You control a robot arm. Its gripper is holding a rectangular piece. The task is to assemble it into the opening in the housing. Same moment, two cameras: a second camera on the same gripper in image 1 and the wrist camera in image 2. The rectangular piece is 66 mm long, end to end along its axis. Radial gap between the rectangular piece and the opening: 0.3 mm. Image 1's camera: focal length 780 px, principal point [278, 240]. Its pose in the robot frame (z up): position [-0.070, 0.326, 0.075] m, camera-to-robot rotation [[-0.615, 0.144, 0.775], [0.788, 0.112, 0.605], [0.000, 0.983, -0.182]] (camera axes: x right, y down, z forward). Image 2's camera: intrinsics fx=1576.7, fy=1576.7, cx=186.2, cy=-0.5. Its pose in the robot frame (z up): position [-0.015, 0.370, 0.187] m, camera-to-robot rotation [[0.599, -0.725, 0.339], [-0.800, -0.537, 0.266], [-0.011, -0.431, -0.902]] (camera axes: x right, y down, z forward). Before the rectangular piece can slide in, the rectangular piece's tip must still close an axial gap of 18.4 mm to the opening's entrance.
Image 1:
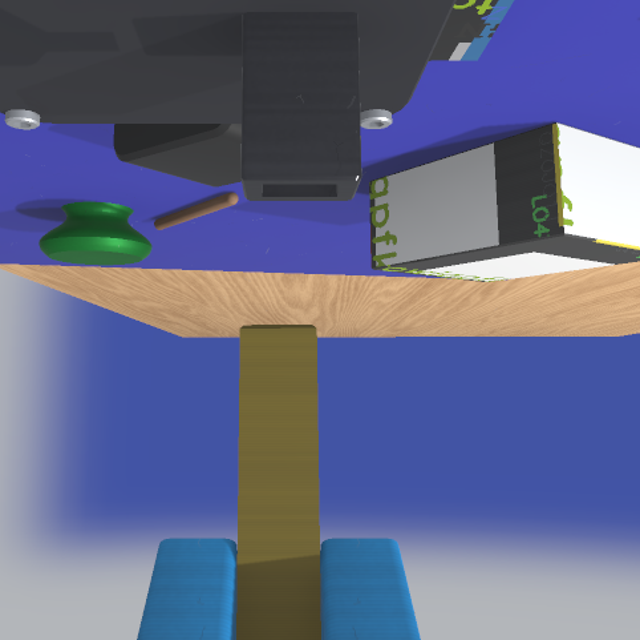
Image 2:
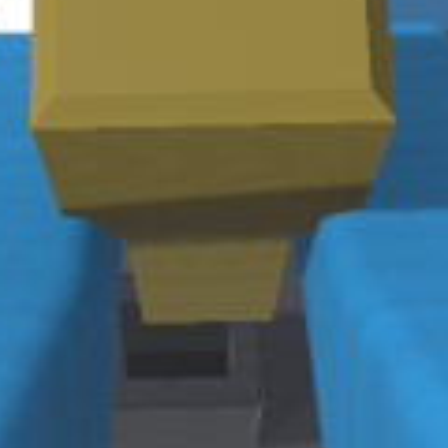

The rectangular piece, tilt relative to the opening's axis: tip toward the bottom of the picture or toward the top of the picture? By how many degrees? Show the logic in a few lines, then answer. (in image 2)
Tip at [206, 281]
50 mm back along its center line: [208, 76]
If it were straight, that would be at [207, 3]
The difference has a component of 71.7 px toward the bottom of the picture
At about 19.04 px/mm, that's 71.7 / 19.04 = 3.8 mm
Its tail end leans asin(3.8 / 50) = 4° that way, so its tip points toward the top of the picture
Answer: 4° up
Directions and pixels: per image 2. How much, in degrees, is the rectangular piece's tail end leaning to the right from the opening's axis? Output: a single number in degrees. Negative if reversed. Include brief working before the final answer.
Tip at [206, 281]
50 mm back along its center line: [208, 76]
If it were straight, that would be at [207, 3]
The difference has a component of 0.4 px to the right
At about 20.84 px/mm, that's 0.4 / 20.84 = 0.0 mm
Its tail end leans asin(0.0 / 50) = 0° that way
Answer: 0
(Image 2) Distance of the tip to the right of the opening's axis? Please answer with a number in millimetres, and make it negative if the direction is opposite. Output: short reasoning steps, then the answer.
Tip at [206, 281], opening at [172, 338]
Gap along the axis ≈ 18.4 mm
Pushed straight in, it lands at [206, 338]
Its miss has a component of 33.8 px to the right
Scale that way ≈ 11.41 px/mm
Offset = 33.8 / 11.41 = 3.0 mm
Answer: 3.0
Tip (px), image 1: [278, 328]
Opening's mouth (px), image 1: [300, 190]
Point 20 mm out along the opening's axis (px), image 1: [301, 340]
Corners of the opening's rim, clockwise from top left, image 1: [261, 184], [340, 184], [336, 197], [262, 197]
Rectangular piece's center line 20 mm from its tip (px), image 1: [278, 488]
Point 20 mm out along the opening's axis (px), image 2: [167, 275]
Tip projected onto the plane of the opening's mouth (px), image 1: [278, 190]
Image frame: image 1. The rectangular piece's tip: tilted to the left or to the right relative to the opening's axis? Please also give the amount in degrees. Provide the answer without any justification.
0°
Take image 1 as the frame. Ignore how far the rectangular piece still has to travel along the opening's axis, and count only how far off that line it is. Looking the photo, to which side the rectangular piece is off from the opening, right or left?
Left
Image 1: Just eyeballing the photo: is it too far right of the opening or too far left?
It's too far left.
